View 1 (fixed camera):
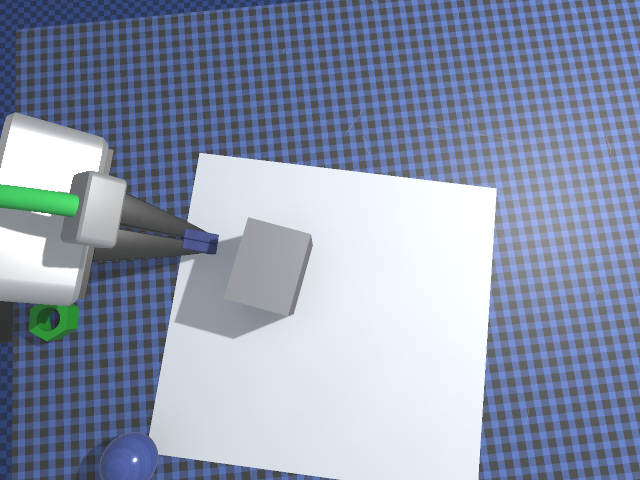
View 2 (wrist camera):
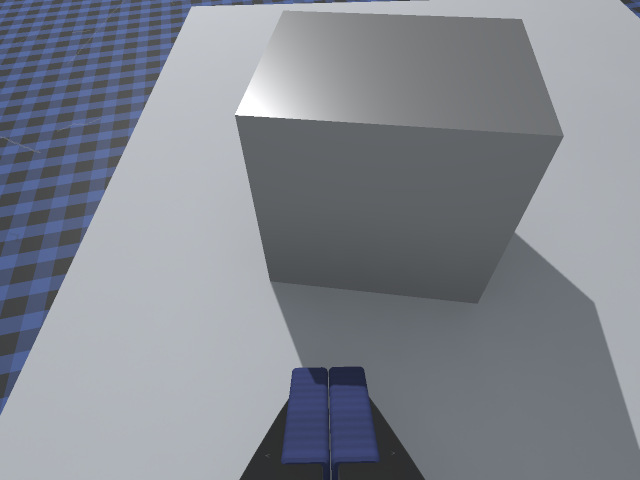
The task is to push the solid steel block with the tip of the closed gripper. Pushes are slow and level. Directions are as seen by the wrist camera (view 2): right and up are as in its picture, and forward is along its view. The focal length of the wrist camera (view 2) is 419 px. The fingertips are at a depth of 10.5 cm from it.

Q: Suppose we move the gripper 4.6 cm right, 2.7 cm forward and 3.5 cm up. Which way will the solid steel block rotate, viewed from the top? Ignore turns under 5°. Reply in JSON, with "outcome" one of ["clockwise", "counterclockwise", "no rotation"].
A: {"outcome": "counterclockwise"}
